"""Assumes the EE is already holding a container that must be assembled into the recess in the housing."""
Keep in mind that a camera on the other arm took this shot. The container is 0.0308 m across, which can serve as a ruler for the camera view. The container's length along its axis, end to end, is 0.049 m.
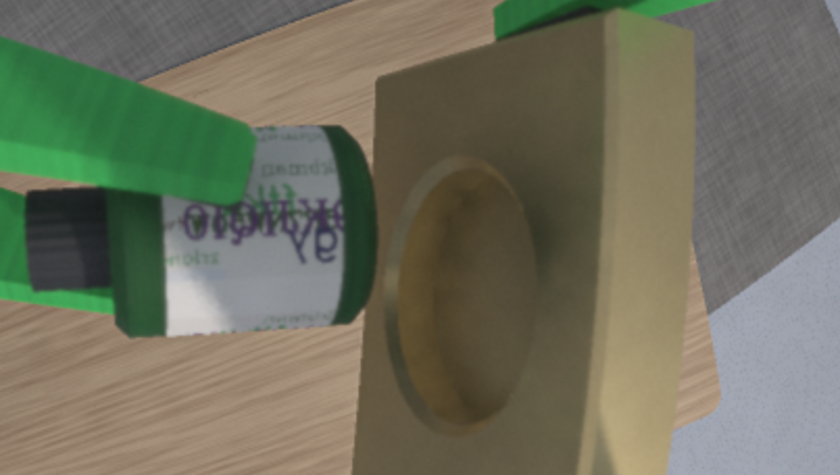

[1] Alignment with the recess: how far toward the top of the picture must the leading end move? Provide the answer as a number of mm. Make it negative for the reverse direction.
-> -10.3
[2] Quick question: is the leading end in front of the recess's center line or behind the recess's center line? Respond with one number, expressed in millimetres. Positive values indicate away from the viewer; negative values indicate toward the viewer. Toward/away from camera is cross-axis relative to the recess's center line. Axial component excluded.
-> 5.9
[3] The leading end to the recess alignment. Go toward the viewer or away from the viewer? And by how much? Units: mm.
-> 5.9 mm toward
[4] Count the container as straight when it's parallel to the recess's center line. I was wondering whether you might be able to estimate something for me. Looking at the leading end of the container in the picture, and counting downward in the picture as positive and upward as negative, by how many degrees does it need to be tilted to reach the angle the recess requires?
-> +6°
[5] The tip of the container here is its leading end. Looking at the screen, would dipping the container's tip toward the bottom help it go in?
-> Yes
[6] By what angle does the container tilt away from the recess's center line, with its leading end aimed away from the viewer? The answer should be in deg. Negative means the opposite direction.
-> -12
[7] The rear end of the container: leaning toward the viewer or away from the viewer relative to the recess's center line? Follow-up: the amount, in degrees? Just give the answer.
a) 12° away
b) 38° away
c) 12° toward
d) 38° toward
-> a
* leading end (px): x=352, y=224
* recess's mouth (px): x=450, y=296
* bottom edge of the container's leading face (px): x=356, y=310
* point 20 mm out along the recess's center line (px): x=336, y=292
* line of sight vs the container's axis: 75°
